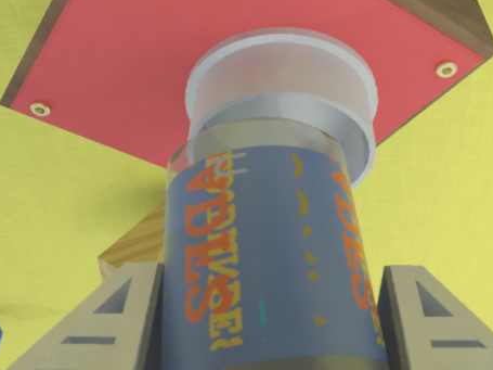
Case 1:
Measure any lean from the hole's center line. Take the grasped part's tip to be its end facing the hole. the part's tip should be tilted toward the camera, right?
no
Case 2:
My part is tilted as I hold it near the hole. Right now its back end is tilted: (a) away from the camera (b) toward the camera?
a
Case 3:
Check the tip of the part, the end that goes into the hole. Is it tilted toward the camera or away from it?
Toward the camera
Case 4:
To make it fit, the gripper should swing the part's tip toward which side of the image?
Right
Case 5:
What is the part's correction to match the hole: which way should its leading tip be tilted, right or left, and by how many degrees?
Right, 7 degrees
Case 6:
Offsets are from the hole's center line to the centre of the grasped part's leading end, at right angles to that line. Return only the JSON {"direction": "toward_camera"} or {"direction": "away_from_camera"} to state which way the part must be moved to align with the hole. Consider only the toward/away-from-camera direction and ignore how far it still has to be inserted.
{"direction": "away_from_camera"}
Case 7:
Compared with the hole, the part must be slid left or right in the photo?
Right
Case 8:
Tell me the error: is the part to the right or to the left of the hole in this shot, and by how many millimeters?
To the left, 4.7 millimeters
